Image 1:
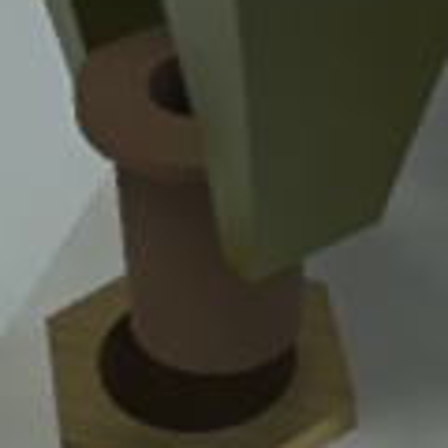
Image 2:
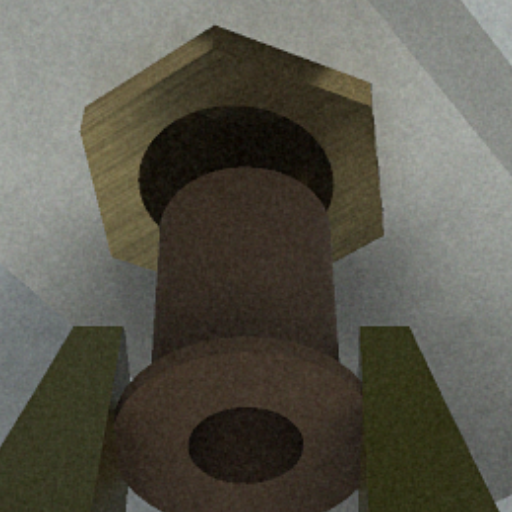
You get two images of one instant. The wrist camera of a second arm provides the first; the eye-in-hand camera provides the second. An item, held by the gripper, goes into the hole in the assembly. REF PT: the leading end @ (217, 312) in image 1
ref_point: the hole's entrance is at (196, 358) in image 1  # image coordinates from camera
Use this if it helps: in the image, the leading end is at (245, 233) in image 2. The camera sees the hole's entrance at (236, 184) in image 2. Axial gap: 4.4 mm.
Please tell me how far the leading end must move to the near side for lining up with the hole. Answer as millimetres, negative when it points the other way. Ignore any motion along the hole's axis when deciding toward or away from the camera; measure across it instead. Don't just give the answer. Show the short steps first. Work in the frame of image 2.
Image 2: leading end at (245, 233), hole at (236, 184)
Image 1: leading end at (217, 312), hole at (196, 358)
Let g be the gap along the axis, d the offset away from image 2's camera, and s the offset to the right in image 2
s ≈ 1.3 mm
In image 2 it looks 5.5 mm out along the axis: 0.63 g + 0.78 d = 5.5
In image 1 it looks 2.7 mm across the axis (right is positive): 0.9 d - 0.43 s = 2.7
Solving: g = 4.2 mm, d = 3.6 mm
So: 3.6
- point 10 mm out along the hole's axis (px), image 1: (192, 295)
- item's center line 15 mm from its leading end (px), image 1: (211, 209)
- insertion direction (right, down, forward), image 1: [0.06, 0.67, 0.74]
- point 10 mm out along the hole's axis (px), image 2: (232, 242)
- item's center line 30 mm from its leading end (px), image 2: (245, 435)
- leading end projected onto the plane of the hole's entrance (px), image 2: (246, 209)
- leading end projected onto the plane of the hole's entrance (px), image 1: (218, 339)
